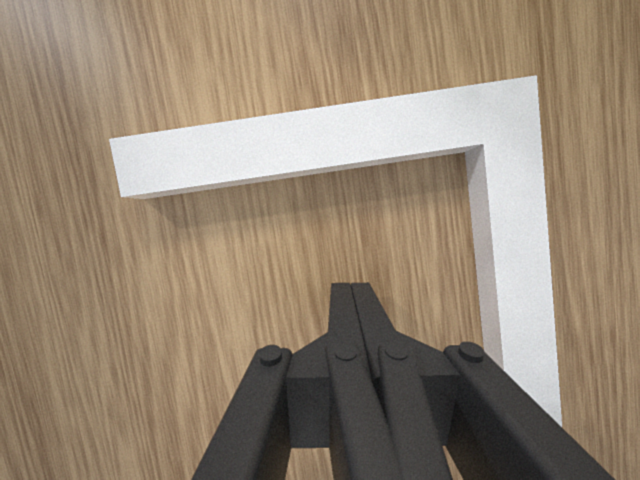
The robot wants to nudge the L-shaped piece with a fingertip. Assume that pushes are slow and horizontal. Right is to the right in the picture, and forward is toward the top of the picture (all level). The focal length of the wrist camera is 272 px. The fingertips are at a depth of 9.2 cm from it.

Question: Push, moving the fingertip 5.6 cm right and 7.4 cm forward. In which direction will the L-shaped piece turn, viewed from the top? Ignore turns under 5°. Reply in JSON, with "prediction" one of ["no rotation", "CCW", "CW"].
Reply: {"prediction": "no rotation"}
